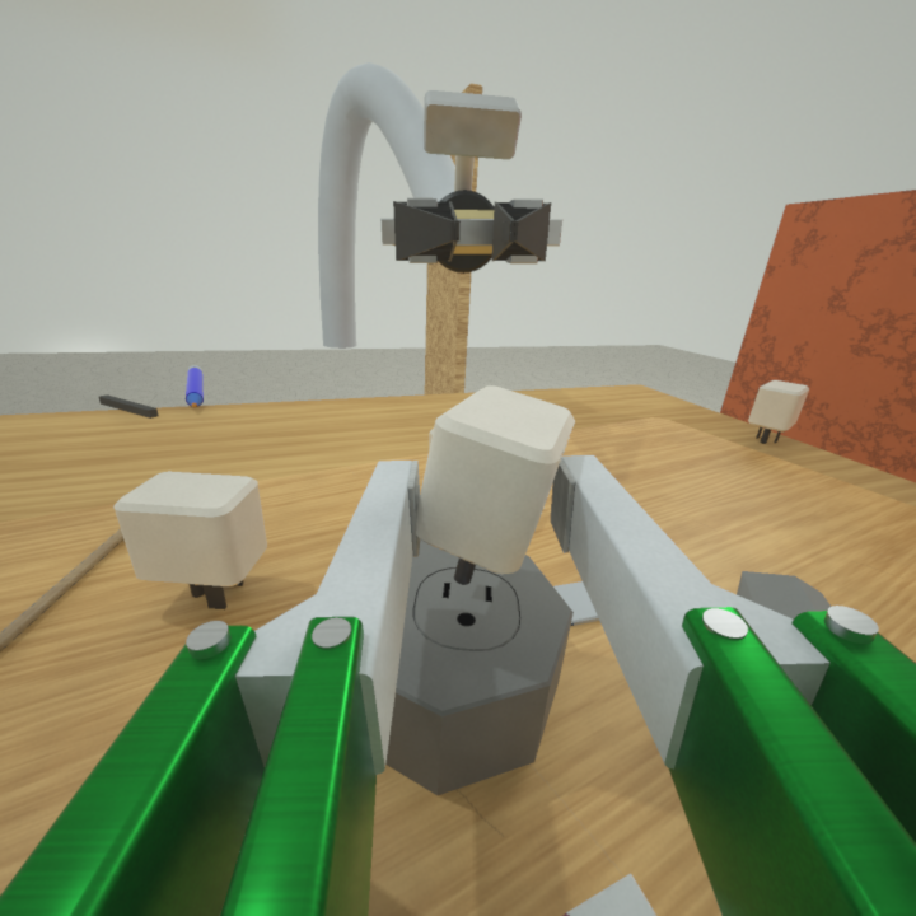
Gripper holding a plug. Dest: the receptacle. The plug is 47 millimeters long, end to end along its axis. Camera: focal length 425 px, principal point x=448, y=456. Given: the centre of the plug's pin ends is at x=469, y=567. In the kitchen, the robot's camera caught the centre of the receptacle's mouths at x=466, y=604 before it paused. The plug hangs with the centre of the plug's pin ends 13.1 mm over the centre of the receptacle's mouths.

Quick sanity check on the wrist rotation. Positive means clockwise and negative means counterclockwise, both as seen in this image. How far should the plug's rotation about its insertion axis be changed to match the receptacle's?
-18°

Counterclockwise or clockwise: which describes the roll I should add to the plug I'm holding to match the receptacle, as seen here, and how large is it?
Counterclockwise, 18°.

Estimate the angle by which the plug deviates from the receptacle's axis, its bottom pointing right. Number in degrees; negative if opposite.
-9

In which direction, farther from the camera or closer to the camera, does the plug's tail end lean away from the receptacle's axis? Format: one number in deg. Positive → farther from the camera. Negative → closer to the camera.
-1

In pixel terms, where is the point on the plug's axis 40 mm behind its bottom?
x=506, y=438

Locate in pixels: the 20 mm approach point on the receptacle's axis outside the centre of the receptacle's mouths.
x=471, y=547

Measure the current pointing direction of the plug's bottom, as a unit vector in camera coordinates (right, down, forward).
[-0.20, 0.88, 0.43]

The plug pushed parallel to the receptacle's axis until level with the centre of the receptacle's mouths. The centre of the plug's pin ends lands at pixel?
x=466, y=603
